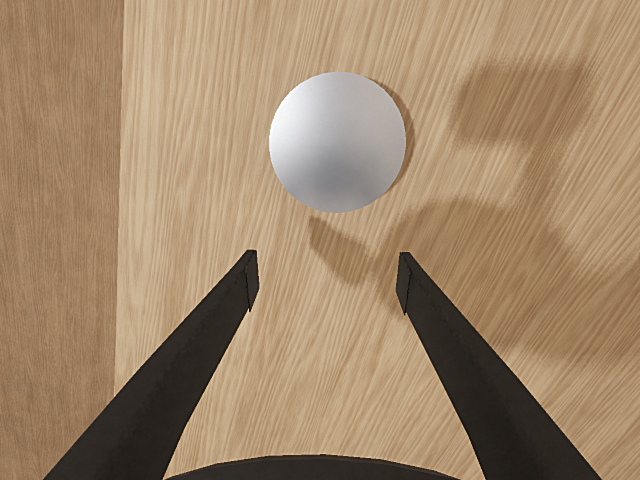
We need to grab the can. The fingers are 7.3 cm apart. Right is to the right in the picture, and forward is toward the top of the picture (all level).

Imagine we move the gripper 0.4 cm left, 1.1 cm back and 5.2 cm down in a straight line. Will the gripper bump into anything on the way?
No
